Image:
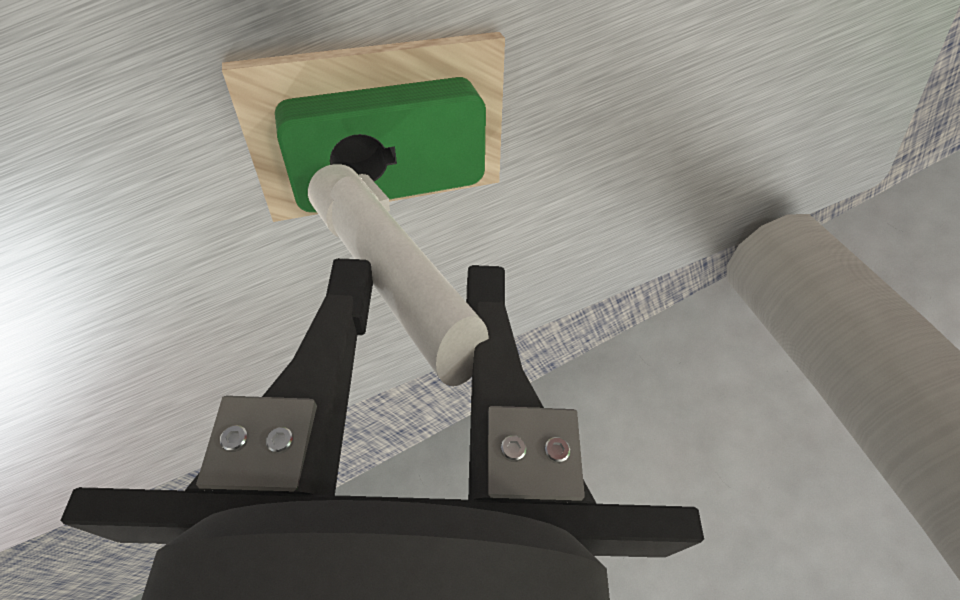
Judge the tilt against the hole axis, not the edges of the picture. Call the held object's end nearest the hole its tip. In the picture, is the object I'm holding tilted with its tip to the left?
Yes

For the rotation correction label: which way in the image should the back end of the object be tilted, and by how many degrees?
Left, 14.4°

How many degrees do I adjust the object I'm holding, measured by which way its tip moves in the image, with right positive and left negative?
14.4°

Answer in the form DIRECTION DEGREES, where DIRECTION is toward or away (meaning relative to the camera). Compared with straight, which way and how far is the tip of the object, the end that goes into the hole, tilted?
away 1.5

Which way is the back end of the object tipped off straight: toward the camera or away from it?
The back end is tipped toward the camera.

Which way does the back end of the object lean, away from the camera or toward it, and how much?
Toward the camera, 1.5 degrees.

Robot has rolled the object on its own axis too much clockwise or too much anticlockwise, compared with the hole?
clockwise

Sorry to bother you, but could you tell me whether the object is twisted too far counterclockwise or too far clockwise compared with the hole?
Clockwise

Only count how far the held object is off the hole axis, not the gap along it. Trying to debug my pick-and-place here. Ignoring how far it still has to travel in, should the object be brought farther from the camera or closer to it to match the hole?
Farther

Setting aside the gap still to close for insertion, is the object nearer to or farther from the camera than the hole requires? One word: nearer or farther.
nearer

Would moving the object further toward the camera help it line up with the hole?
No

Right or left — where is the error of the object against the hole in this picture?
Left

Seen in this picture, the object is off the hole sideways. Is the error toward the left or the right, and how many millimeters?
Toward the left, 10 mm

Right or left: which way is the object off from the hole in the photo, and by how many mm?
Left, 10 mm
